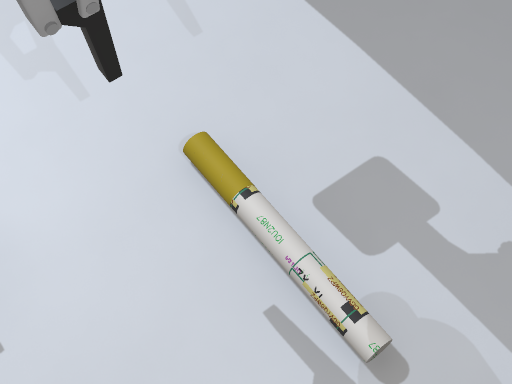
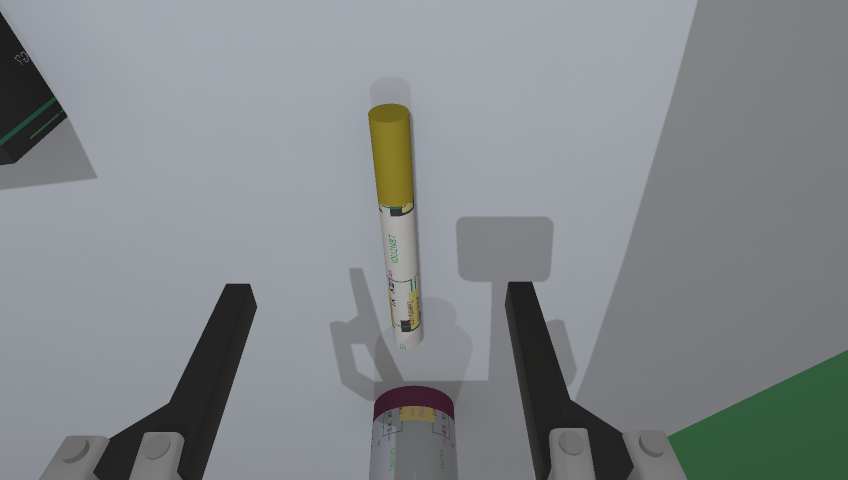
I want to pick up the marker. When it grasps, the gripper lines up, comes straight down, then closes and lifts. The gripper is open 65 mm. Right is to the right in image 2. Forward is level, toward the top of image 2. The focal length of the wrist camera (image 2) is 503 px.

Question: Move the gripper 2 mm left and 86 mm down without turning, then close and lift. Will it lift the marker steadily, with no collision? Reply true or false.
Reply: false

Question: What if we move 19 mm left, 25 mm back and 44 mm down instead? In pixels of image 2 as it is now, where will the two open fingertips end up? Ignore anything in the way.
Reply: (246, 252) and (429, 251)

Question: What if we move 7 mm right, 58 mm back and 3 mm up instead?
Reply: (312, 422) and (510, 421)
